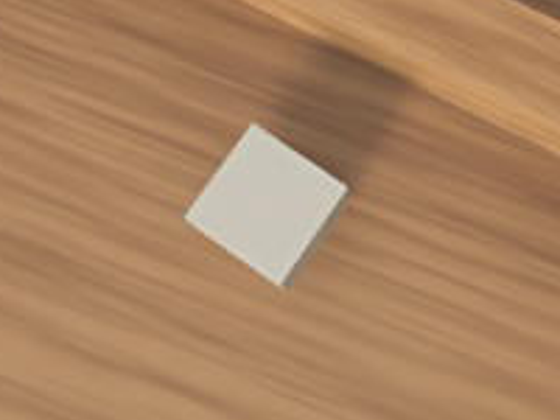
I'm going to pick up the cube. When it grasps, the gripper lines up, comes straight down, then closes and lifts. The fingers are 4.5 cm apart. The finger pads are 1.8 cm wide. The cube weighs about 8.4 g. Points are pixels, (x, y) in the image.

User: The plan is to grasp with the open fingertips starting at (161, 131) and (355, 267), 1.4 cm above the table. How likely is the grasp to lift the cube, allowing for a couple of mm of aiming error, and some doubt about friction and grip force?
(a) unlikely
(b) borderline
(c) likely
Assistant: c
